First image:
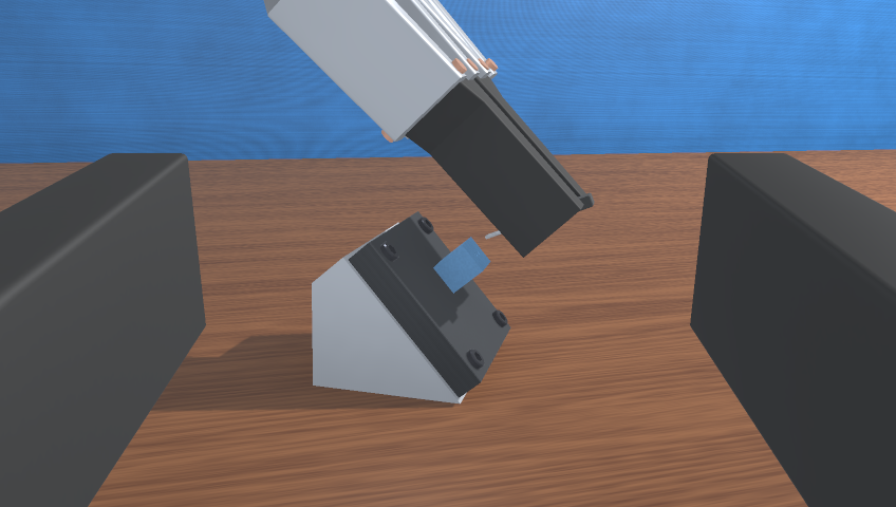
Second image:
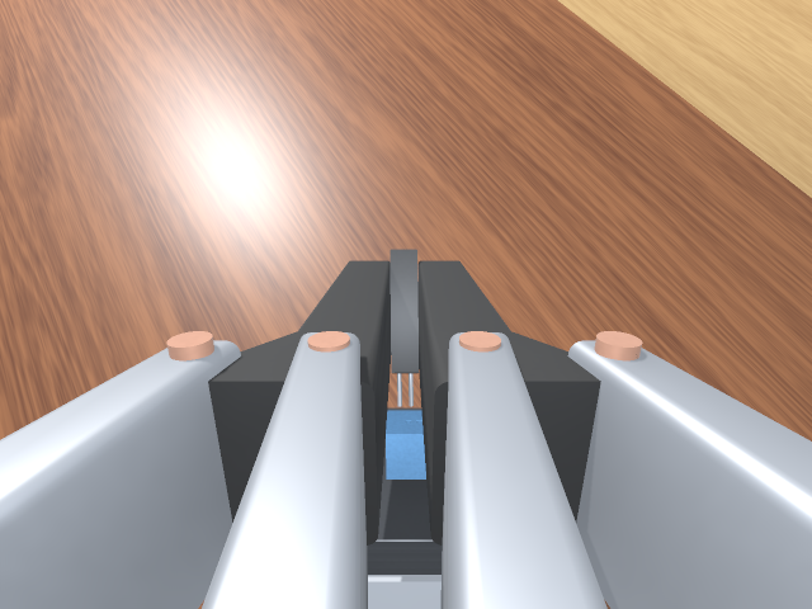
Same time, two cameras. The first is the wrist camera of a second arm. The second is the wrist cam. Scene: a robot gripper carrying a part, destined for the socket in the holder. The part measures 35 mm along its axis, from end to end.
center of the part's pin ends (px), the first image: [486, 237]
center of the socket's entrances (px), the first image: [476, 253]
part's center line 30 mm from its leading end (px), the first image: [577, 204]
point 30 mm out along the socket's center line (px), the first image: [551, 195]
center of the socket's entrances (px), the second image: [414, 421]
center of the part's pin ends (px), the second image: [405, 405]
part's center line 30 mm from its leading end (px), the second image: [404, 271]
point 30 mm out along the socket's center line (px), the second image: [414, 296]
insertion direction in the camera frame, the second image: [0.00, 0.96, 0.29]
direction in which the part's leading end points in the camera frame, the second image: [0.01, 1.00, -0.01]
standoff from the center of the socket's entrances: 5.3 mm
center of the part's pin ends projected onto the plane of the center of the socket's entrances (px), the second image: [405, 426]
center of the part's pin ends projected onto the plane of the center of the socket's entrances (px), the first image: [473, 246]
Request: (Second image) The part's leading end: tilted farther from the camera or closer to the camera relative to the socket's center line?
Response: closer
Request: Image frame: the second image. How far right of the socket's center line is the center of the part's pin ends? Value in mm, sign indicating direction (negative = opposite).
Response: -1.9
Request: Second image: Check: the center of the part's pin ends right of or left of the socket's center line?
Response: left
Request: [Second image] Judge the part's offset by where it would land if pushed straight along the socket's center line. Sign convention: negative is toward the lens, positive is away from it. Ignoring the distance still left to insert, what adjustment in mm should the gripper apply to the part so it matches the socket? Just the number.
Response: 2.2
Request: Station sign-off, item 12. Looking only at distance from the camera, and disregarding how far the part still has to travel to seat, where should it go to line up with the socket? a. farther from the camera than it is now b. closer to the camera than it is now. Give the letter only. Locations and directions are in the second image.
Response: a
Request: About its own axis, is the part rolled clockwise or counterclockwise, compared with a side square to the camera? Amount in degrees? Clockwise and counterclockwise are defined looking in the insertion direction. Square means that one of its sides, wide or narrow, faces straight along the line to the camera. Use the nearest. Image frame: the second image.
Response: Hard to tell from this view: probably between 30.0 degrees clockwise and 7.0 degrees counterclockwise. I'd look again from closer, or from another side.
